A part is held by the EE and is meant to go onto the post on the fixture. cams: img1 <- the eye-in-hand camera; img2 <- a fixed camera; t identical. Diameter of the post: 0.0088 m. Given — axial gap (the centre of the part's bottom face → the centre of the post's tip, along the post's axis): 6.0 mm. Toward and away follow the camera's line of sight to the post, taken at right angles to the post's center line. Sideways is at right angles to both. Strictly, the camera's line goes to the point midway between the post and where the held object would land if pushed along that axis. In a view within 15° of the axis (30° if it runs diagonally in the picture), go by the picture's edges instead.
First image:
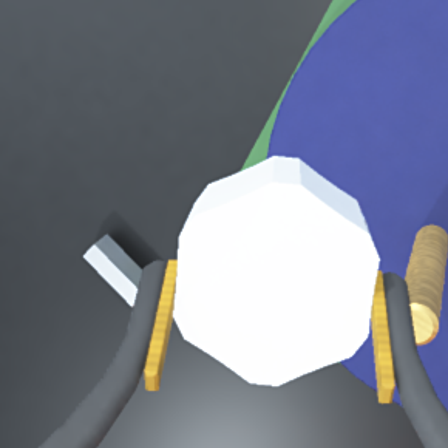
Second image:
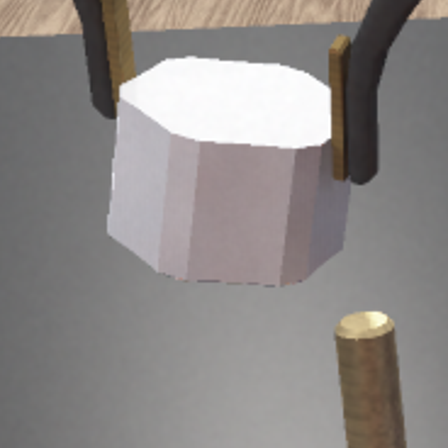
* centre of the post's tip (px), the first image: (415, 326)
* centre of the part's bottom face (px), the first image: (276, 246)
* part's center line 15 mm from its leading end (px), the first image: (275, 271)
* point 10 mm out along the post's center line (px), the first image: (411, 347)
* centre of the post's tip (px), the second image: (363, 320)
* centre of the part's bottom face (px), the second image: (226, 237)
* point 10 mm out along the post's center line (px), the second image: (357, 258)
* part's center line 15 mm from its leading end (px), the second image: (236, 149)
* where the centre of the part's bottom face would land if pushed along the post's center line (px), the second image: (231, 273)
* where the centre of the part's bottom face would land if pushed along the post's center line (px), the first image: (283, 237)
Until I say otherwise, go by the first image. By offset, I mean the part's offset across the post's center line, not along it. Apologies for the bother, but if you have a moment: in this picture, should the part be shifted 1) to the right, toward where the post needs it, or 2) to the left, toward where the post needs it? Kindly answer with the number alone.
1
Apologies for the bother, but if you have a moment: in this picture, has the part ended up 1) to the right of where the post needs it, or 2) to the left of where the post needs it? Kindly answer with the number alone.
2
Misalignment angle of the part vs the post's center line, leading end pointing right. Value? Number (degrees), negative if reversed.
-12.0
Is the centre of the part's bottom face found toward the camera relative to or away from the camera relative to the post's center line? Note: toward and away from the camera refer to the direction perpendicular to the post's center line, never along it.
toward
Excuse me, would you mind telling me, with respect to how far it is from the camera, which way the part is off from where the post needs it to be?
Too near the camera
